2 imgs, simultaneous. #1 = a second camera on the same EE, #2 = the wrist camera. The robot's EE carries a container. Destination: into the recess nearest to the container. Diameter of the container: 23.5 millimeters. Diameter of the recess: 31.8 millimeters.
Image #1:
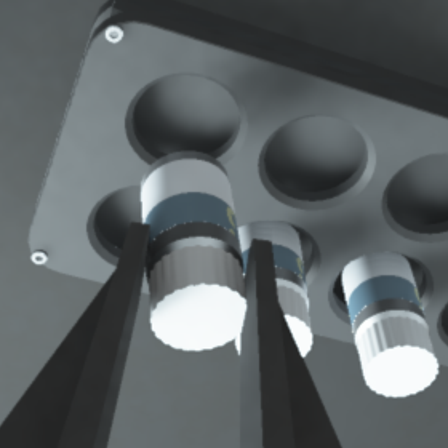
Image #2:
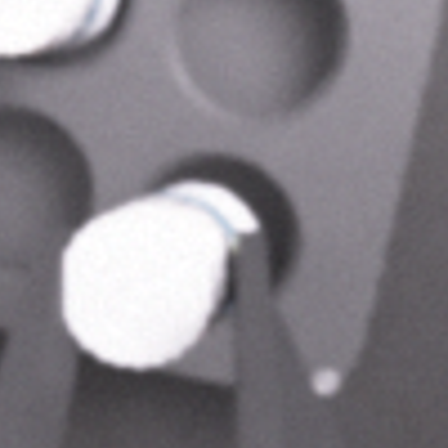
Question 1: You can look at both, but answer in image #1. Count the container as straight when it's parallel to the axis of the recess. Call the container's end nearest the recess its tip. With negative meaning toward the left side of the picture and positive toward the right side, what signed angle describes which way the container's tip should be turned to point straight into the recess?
+5°

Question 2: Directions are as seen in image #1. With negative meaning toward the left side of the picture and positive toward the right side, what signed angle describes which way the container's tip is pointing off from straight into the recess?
-5°

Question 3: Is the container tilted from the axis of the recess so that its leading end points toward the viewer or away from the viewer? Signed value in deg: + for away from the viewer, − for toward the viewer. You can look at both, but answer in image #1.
-4

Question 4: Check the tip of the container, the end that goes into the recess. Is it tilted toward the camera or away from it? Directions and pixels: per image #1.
Toward the camera

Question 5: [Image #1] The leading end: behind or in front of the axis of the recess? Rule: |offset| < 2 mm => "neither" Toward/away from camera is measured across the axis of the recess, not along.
behind

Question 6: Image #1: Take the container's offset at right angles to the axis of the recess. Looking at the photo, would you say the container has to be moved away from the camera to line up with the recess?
No
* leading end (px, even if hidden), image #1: (184, 180)
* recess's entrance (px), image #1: (186, 126)
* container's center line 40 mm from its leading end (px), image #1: (197, 292)
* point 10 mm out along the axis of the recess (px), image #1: (186, 145)
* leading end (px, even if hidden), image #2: (198, 249)
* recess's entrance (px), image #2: (210, 242)
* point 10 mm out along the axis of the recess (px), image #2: (205, 251)
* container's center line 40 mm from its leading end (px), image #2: (146, 281)
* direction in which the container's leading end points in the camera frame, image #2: [0.17, 0.03, 0.98]
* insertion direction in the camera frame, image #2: [0.08, -0.03, 1.00]
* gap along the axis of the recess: 22.7 mm
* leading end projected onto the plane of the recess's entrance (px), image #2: (209, 228)
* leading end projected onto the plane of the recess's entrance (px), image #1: (185, 133)
